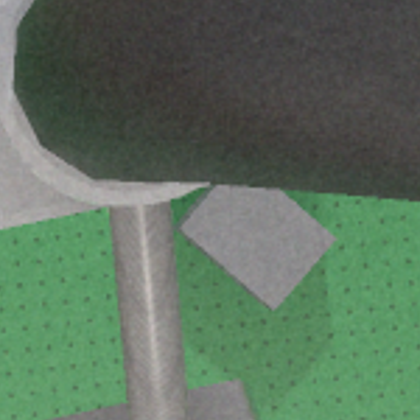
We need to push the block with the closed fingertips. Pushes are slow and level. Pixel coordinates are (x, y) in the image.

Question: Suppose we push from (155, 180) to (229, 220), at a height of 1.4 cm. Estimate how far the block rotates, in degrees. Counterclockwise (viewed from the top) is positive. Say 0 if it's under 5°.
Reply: 0

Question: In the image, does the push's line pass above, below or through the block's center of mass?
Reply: Through it

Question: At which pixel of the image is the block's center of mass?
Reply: (252, 232)

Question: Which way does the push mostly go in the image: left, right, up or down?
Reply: right
